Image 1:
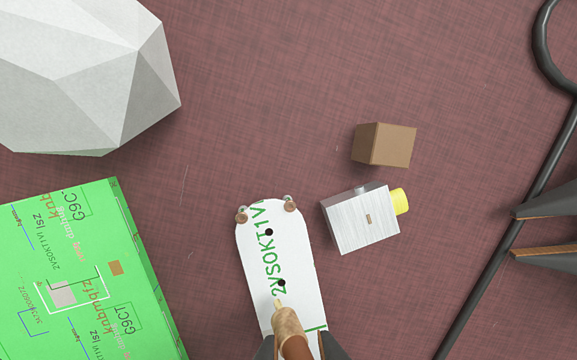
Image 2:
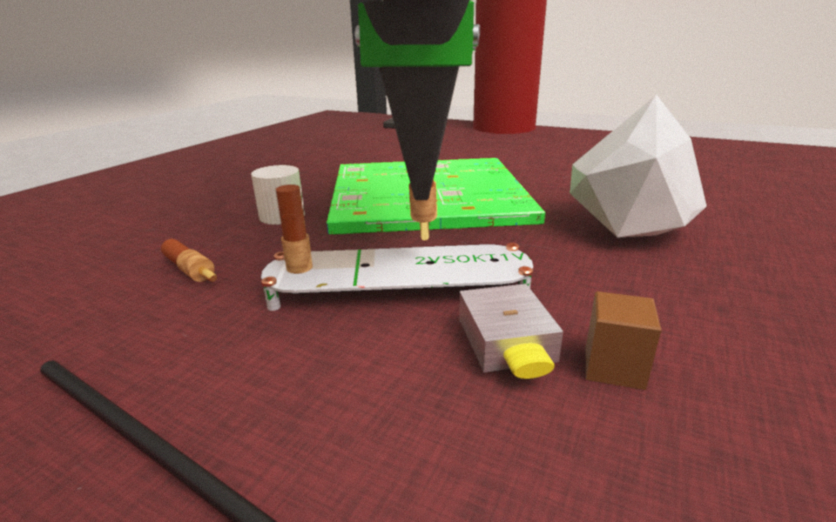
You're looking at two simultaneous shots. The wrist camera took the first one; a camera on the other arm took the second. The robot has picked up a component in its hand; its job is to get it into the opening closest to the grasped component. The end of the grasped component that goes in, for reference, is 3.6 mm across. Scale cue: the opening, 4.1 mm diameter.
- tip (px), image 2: [424, 238]
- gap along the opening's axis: 9.9 mm
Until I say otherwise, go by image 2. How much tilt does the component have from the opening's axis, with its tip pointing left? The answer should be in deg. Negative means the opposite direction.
-1
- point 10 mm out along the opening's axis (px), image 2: [429, 241]
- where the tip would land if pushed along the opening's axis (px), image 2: [425, 259]
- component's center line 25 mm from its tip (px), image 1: [294, 346]
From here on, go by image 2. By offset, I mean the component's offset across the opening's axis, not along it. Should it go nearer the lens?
Yes
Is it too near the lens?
No
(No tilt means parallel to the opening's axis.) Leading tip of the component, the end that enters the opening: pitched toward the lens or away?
Away
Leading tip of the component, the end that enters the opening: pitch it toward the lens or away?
Toward the lens
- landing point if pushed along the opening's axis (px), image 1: [275, 288]
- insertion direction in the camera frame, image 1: [-0.11, -0.18, 0.98]
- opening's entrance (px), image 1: [281, 282]
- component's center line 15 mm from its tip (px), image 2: [423, 207]
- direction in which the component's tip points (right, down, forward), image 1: [-0.29, -0.17, 0.94]
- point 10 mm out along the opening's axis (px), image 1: [283, 295]
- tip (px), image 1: [276, 301]
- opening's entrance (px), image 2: [430, 262]
